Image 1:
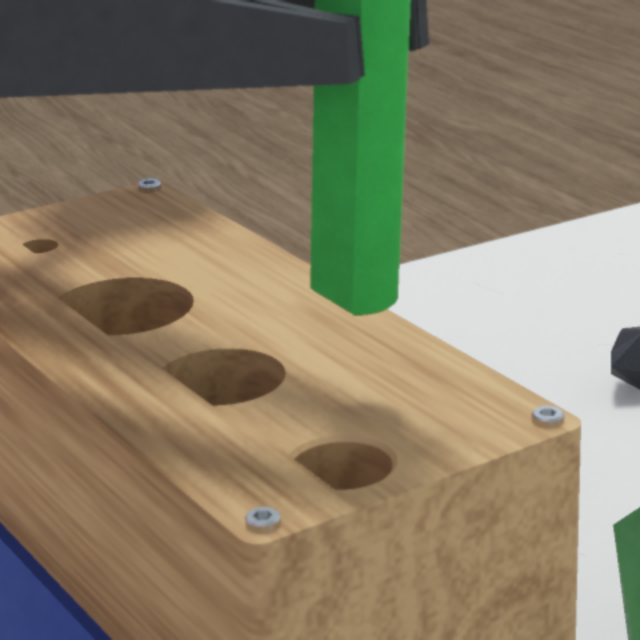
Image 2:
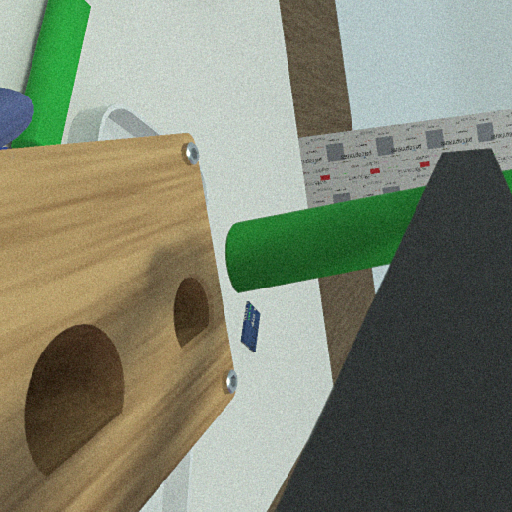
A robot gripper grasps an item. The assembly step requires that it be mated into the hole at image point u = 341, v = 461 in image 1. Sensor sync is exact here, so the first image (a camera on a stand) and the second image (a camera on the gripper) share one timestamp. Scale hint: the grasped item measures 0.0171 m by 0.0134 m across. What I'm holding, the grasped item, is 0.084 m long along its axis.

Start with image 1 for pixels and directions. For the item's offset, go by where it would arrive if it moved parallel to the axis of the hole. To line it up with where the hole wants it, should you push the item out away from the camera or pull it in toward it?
Pull in
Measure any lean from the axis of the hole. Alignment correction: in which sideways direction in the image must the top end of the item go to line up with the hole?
Left
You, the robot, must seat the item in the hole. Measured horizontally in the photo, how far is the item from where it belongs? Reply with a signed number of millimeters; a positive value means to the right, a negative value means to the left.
+3.2 mm
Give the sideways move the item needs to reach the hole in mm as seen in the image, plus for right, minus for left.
-3.2 mm
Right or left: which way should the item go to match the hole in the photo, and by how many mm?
Left, 3.2 mm
